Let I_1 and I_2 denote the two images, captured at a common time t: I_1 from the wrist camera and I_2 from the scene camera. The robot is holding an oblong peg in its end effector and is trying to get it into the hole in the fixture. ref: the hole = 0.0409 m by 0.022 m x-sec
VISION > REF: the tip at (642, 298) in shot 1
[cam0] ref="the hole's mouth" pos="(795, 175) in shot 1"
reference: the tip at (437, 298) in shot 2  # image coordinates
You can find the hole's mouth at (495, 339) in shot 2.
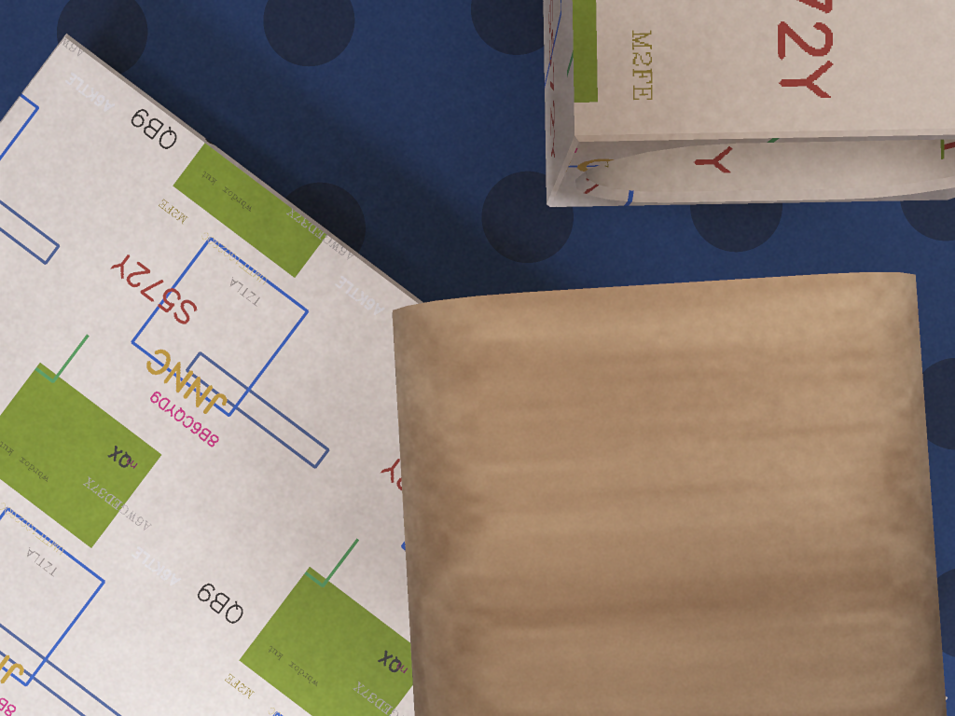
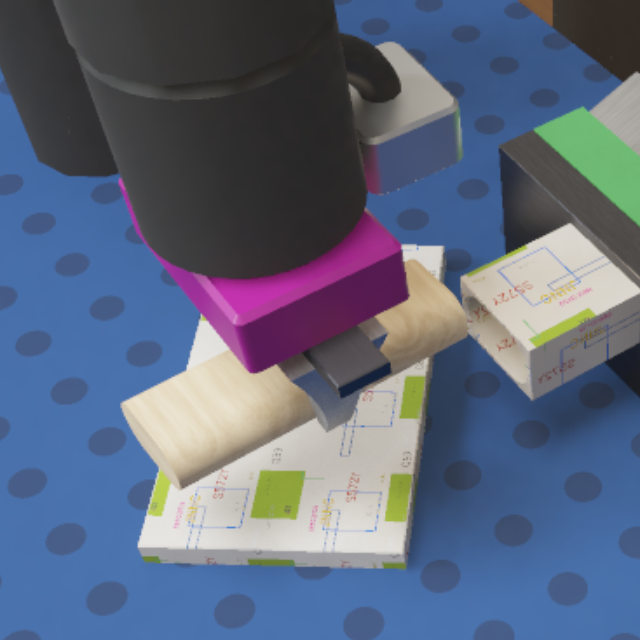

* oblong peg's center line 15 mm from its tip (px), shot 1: (654, 489)
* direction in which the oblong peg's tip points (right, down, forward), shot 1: [-0.06, -1.00, 0.02]
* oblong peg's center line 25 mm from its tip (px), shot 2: (380, 327)
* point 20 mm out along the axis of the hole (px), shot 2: (450, 362)
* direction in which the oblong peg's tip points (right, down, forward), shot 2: [0.77, -0.49, 0.40]
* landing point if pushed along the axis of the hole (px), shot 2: (466, 283)
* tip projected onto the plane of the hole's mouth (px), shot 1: (640, 136)

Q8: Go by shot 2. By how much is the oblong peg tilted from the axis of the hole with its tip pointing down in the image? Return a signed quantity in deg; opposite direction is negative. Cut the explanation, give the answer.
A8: -1

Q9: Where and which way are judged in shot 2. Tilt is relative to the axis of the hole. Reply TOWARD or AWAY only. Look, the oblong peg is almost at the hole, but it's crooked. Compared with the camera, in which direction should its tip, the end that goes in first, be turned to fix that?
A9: TOWARD

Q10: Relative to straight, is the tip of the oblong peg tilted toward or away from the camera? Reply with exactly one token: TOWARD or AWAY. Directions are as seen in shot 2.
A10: AWAY

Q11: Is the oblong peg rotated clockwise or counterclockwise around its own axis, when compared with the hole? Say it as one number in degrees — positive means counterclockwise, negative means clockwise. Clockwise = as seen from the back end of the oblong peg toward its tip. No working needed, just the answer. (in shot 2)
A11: +1

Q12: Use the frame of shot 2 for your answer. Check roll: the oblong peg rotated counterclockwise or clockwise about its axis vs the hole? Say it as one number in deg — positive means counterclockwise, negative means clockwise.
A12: +1

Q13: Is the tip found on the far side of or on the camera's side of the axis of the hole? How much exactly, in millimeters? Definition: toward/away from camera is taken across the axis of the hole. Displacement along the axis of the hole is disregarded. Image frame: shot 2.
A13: 0.8 mm to the far side

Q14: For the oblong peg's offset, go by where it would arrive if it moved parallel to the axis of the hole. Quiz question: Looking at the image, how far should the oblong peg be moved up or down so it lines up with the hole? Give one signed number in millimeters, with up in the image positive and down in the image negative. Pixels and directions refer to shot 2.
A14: -23.3 mm

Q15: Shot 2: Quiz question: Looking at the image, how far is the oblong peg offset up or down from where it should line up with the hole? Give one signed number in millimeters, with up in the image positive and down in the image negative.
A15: +23.3 mm
